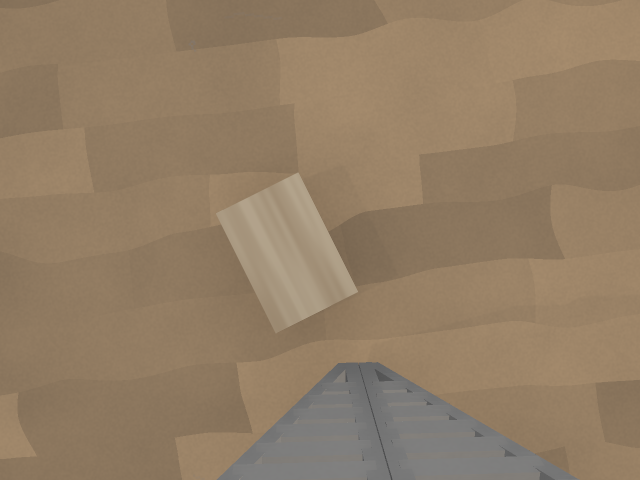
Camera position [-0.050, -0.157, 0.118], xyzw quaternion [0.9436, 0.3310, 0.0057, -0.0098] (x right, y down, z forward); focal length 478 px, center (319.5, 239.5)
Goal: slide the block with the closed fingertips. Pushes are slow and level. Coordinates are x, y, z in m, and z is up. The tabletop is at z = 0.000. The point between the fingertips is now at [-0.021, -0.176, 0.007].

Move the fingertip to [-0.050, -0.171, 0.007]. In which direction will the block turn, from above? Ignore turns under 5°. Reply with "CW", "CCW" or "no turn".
CW

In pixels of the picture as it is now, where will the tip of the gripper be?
[272, 296]
